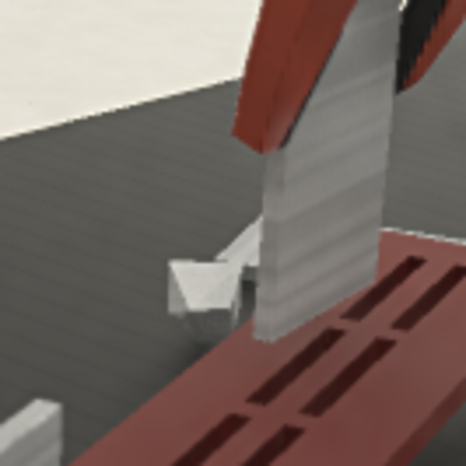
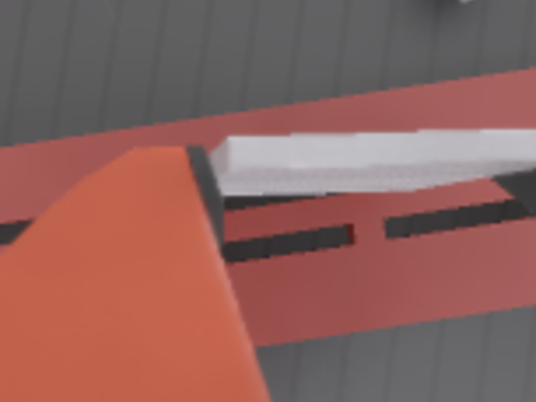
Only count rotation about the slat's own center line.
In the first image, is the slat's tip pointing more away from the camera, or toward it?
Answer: away
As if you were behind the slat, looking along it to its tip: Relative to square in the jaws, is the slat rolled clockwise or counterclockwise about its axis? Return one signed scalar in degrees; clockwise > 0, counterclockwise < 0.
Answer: 0
